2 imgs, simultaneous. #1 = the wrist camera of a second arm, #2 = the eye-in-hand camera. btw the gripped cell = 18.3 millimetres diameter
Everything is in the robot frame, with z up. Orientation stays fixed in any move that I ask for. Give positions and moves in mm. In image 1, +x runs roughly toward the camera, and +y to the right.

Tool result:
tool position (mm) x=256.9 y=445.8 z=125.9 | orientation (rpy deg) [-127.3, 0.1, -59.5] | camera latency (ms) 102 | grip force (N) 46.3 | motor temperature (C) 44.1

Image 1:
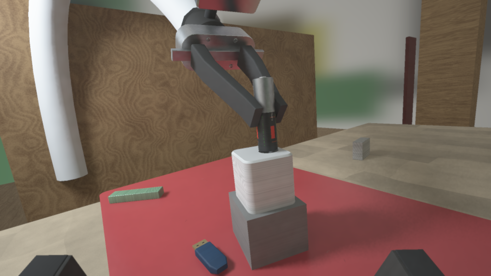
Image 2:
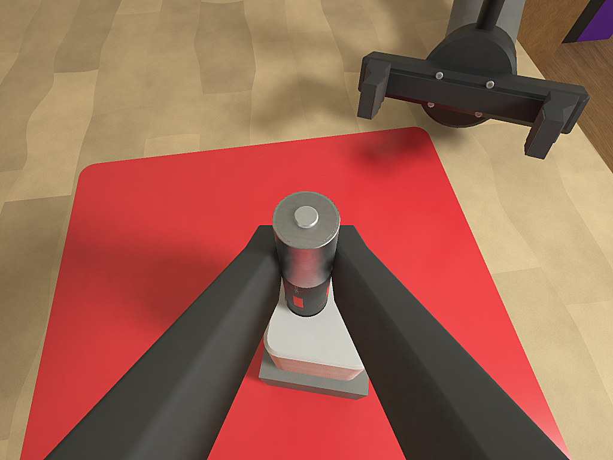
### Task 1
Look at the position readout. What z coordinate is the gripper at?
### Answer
125.9
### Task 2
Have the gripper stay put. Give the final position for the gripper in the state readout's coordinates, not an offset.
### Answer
x=256.9 y=445.8 z=125.9
